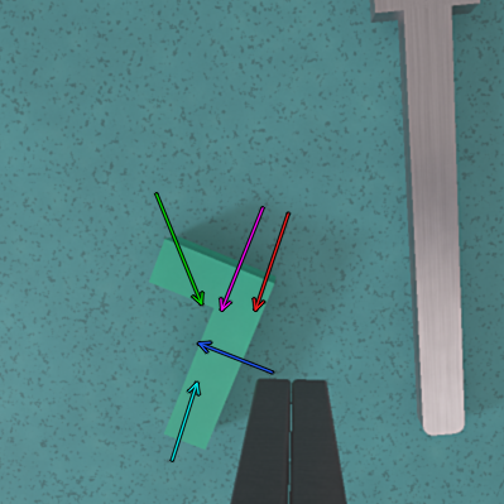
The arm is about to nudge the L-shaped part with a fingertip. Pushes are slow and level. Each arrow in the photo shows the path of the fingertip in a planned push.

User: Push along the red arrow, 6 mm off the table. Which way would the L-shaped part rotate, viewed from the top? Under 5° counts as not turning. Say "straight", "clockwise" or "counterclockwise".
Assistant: clockwise

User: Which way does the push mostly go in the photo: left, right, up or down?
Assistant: down

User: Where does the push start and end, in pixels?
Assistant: From [288, 213] to [255, 309]
